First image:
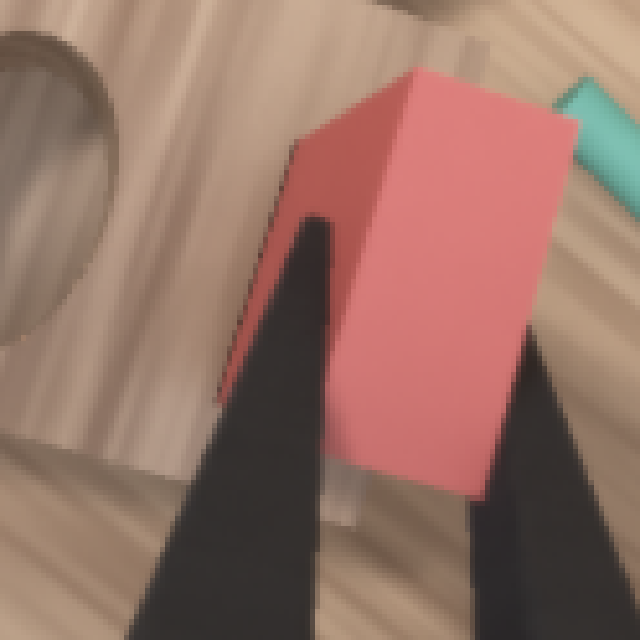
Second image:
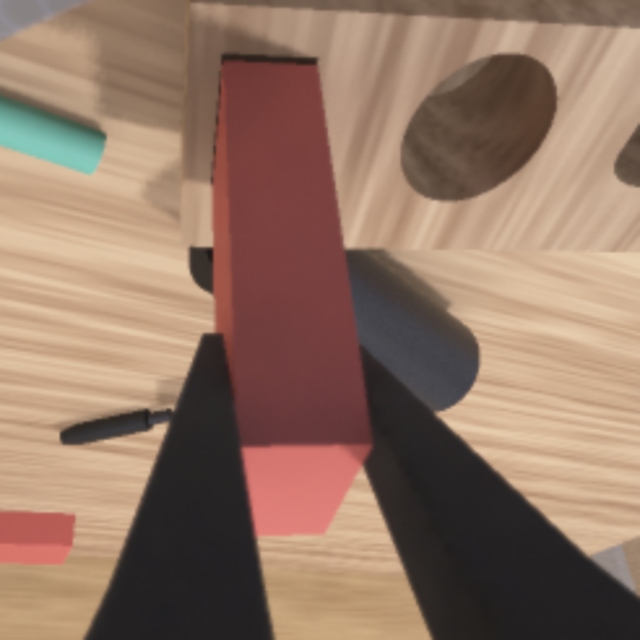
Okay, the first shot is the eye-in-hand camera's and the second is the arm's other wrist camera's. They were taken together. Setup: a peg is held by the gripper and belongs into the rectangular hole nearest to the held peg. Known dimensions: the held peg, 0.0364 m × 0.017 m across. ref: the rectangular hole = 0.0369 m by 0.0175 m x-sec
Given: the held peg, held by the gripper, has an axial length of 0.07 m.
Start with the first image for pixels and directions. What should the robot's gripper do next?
It's lined up and straight, so push it straight in.
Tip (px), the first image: (317, 287)
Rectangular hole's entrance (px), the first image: (315, 287)
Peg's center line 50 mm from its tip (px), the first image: (399, 282)
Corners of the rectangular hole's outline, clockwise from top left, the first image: (294, 139), (412, 177), (337, 438), (213, 403)
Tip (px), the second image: (260, 134)
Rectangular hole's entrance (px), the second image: (260, 127)
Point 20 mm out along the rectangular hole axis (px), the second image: (266, 206)
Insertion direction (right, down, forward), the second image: [-0.08, -0.79, 0.61]
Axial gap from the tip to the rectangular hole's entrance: 2 mm
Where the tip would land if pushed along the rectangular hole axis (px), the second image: (260, 126)
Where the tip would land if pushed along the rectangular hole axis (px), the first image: (315, 288)
